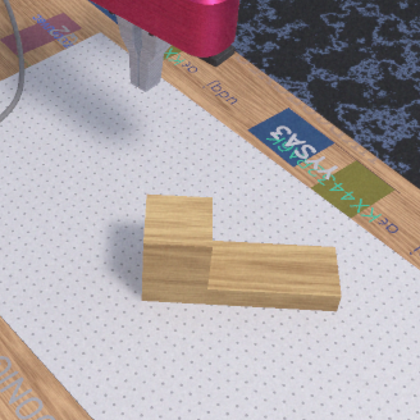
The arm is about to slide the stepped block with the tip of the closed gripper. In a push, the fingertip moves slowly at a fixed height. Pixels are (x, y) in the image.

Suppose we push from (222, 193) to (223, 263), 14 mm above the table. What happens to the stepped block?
It slides, and turns clockwise by about 25° (seen from above).
